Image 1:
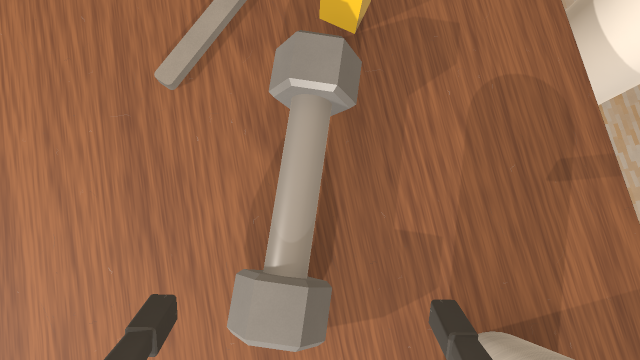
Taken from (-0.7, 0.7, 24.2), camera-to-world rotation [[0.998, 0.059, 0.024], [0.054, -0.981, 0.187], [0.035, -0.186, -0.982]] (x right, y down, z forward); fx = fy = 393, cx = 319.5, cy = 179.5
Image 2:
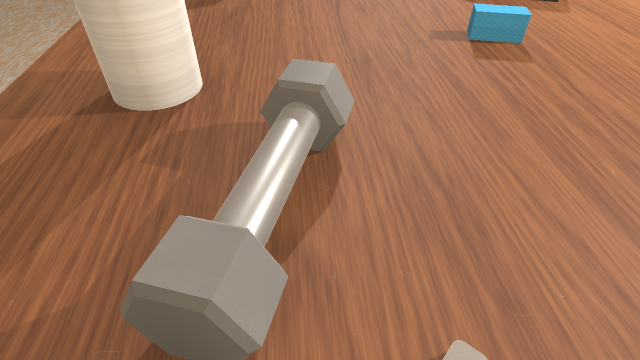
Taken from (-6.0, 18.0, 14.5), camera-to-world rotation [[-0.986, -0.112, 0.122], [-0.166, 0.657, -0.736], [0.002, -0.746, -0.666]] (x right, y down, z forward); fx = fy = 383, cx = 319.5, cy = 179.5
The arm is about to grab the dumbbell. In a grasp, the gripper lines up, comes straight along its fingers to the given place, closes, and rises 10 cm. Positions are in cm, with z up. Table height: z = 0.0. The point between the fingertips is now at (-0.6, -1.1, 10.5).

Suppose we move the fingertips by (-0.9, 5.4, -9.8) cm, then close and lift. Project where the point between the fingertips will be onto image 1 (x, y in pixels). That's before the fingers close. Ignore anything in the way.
(295, 193)

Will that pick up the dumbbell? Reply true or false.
true

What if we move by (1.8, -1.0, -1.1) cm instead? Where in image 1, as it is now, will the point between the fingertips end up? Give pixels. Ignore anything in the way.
(354, 335)

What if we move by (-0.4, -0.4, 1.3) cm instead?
(291, 327)
